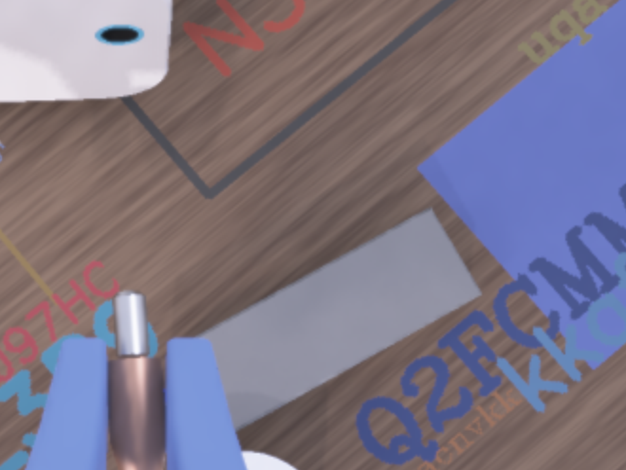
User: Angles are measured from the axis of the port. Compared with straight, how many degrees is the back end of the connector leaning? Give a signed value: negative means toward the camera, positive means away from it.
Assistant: +3°
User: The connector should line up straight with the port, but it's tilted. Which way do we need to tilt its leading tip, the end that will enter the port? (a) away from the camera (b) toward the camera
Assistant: a
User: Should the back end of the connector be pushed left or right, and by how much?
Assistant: Left, 2°
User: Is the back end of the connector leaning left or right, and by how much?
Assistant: Right, 2°
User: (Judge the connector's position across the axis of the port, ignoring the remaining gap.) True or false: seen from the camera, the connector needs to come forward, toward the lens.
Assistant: True
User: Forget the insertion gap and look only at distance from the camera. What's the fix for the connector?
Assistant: Move it toward the camera.
